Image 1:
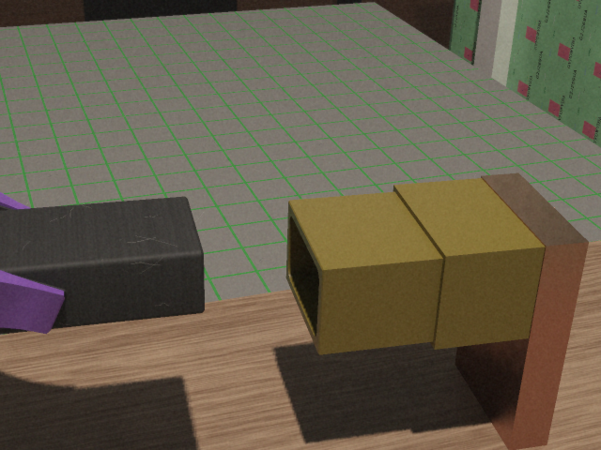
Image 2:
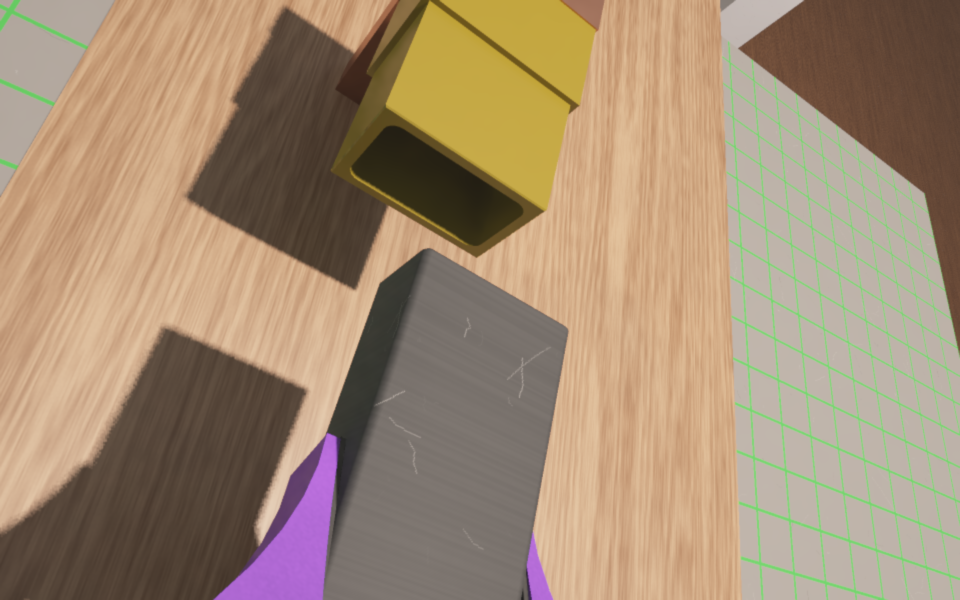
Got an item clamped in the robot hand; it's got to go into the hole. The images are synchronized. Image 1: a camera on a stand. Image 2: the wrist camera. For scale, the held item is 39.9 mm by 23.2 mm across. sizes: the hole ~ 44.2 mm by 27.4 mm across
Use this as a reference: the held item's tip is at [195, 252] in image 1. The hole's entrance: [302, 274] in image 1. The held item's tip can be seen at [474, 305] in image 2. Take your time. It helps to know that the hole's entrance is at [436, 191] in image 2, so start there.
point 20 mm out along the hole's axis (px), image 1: [247, 279]
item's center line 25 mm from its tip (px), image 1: [118, 259]
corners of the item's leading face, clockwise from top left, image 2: [382, 283], [428, 246], [567, 327], [512, 353]
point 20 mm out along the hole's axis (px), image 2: [417, 248]
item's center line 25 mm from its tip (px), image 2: [448, 403]
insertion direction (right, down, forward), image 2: [0.22, -0.83, 0.52]
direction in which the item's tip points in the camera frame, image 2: [0.22, -0.83, 0.52]
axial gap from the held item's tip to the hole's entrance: 39.5 mm
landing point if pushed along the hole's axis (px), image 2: [508, 178]
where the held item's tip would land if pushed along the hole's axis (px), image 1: [311, 242]
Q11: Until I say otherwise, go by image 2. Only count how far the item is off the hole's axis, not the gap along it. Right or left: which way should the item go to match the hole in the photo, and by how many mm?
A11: Left, 17.3 mm
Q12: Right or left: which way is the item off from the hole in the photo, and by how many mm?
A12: Right, 17.3 mm
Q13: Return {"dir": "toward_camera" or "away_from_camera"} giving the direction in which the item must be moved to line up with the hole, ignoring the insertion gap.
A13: {"dir": "away_from_camera"}
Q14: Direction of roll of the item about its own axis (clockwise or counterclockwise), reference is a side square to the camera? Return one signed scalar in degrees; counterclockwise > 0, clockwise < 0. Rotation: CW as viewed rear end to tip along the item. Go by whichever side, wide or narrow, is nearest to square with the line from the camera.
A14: -26
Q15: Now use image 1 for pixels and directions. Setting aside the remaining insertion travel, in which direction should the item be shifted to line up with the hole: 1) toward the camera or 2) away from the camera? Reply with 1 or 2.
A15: 2
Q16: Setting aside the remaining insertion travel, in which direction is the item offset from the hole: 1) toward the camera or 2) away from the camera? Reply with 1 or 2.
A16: 1
